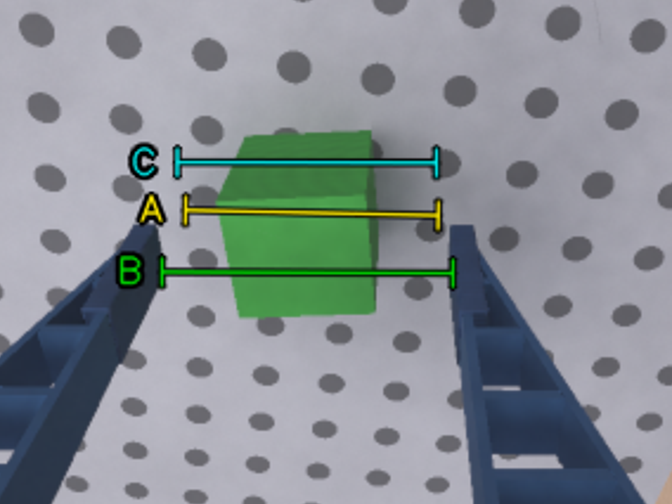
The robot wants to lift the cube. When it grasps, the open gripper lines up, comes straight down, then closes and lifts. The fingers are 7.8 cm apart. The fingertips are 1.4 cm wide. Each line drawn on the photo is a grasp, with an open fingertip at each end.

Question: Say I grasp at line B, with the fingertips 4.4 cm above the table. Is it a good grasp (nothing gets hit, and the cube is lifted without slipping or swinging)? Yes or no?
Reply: No
